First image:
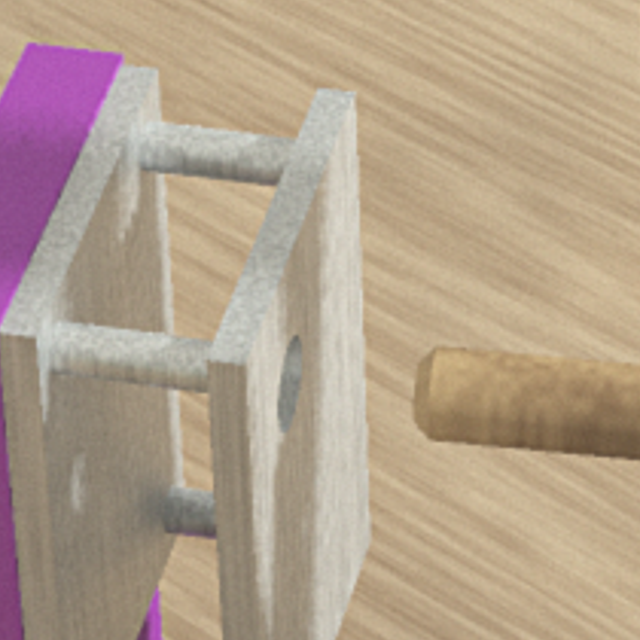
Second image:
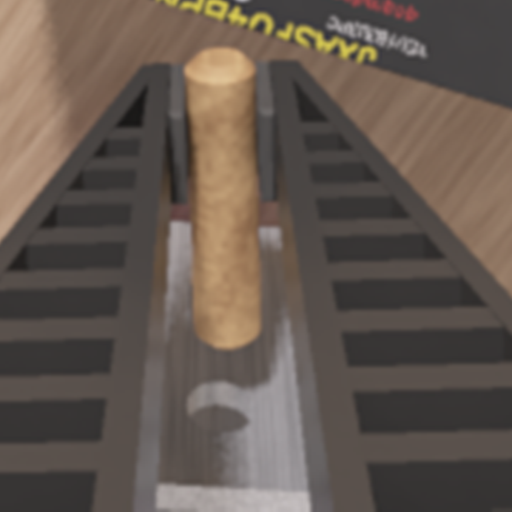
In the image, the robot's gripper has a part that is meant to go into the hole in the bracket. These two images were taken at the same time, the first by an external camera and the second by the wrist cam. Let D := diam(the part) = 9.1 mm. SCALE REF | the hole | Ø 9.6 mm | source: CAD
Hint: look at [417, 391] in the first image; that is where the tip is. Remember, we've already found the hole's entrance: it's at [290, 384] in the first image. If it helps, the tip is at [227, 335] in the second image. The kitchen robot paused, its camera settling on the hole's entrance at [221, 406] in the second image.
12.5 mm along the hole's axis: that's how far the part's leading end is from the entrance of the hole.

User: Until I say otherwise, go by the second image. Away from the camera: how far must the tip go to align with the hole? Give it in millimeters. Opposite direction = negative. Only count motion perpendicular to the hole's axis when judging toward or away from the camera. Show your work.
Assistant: The second image: tip at [227, 335], hole at [221, 406]
The first image: tip at [417, 391], hole at [290, 384]
Let g be the gap along the axis, d the offset away from the second image's camera, and s the offset to the right in the second image
s ≈ 0.1 mm
In the second image it looks 8.7 mm out along the axis: 0.76 g + 0.65 d = 8.7
In the first image it looks -0.9 mm across the axis (down is positive): 0.81 d + 0.59 s = -0.9
Solving: g = 12.5 mm, d = -1.2 mm
Answer: 1.2

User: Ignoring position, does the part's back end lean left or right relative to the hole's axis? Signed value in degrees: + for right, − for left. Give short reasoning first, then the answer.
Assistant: Tip at [227, 335]
30 mm back along its center line: [222, 132]
If it were straight, that would be at [244, 136]
The difference has a component of 22.8 px left
At about 7.67 px/mm, that's 22.8 / 7.67 = 3.0 mm
Its back end leans asin(3.0 / 30) = 6° that way, so its tip points right
Answer: -6

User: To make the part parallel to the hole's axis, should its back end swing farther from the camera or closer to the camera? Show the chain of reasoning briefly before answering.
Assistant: Tip at [227, 335]
30 mm back along its center line: [222, 132]
If it were straight, that would be at [244, 136]
The difference has a component of 3.0 px farther from the camera
At about 3.81 px/mm, that's 3.0 / 3.81 = 0.8 mm
Its back end leans asin(0.8 / 30) = 2° that way, so its tip points closer to the camera
Answer: closer
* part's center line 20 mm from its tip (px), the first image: [627, 411]
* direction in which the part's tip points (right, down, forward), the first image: [-0.99, -0.09, 0.15]
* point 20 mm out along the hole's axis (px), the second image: [231, 281]
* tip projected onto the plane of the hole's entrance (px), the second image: [221, 413]
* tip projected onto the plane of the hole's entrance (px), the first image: [289, 374]
